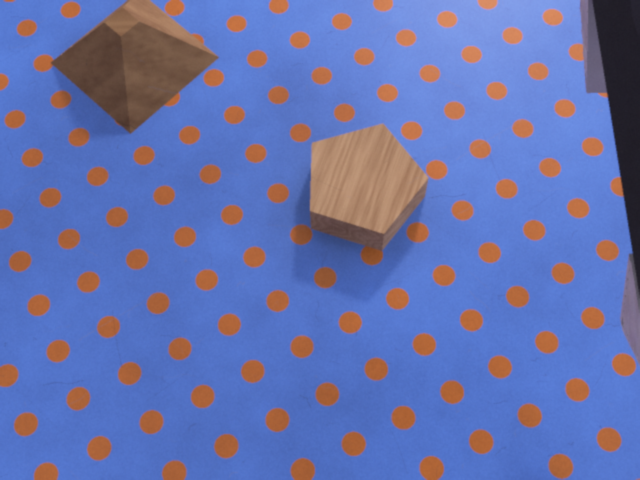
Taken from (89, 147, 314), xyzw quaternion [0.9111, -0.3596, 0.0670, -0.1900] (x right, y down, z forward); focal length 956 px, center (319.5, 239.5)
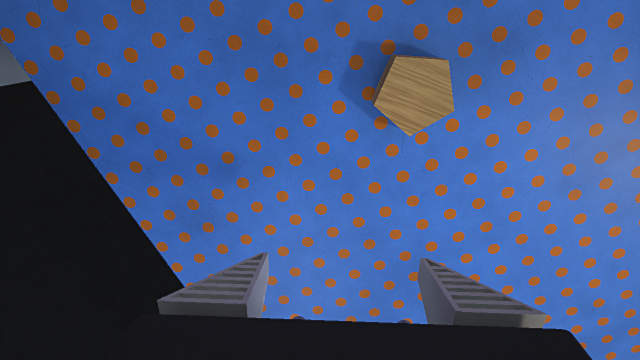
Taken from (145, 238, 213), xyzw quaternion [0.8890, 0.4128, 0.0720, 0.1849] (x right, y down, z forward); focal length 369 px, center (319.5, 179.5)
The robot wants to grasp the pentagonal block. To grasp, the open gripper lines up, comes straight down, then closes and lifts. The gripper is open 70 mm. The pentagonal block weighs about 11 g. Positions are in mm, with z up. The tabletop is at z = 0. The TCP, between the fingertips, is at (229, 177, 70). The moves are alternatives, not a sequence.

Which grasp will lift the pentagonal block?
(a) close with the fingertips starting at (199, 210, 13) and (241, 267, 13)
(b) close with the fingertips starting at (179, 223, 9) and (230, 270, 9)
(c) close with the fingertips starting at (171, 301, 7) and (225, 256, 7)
(b)

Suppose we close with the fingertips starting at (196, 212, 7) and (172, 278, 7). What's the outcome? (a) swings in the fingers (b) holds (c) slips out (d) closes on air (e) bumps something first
b

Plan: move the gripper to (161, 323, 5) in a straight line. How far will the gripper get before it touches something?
About 157 mm

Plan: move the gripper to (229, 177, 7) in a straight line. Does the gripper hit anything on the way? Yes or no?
No

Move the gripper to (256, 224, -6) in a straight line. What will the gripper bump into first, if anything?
The table

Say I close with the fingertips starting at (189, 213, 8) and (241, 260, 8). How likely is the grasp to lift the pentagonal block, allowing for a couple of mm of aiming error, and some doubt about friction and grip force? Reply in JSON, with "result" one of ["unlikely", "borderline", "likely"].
{"result": "unlikely"}
